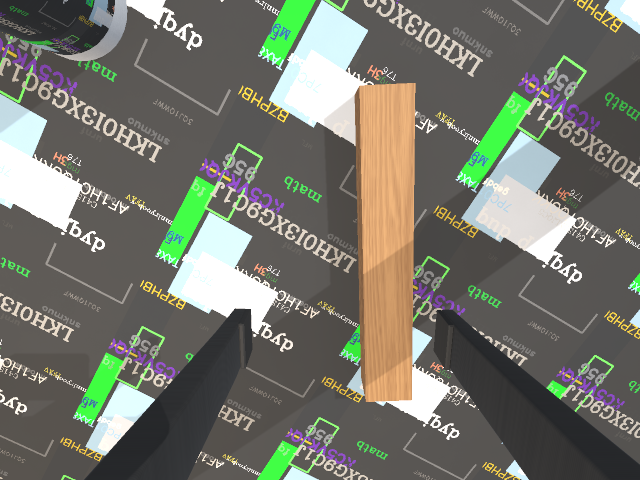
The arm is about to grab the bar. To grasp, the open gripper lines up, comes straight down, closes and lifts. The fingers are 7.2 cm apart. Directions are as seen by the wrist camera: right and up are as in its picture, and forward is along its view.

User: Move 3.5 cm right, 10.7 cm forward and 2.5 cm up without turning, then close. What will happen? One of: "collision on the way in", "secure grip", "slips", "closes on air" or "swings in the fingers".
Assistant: secure grip
